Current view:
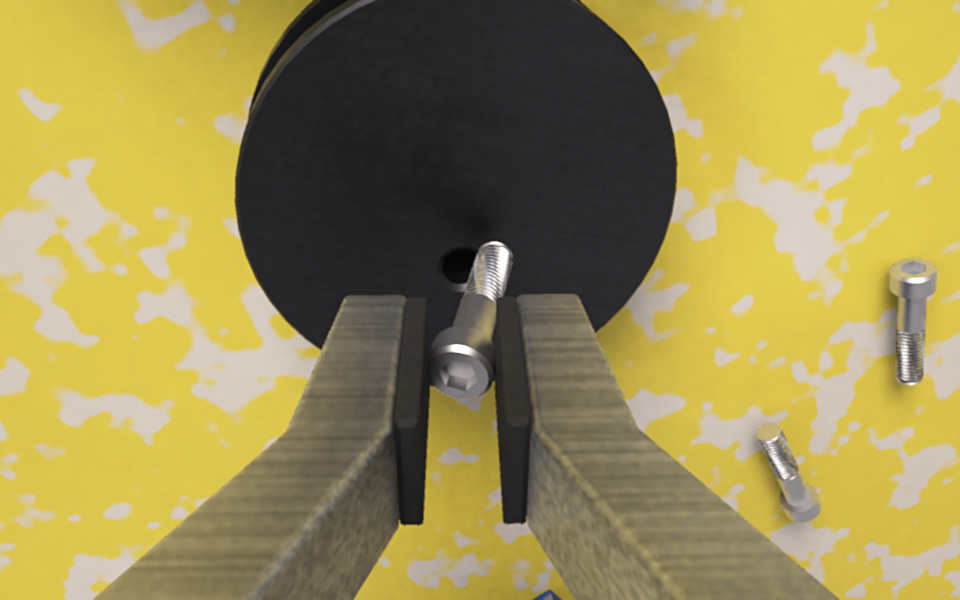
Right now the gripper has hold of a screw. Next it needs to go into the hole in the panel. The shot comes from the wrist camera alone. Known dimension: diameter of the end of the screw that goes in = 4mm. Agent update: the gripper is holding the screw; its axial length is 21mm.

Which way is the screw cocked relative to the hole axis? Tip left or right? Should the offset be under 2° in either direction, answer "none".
Right
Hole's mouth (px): (462, 269)
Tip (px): (495, 256)
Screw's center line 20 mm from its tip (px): (459, 372)
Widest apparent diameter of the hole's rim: 41 px
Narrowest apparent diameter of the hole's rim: 35 px
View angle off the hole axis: 30°
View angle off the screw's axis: 33°
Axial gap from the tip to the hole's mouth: 3.4 mm
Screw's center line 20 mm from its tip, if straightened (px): (532, 362)
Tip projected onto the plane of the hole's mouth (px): (490, 242)
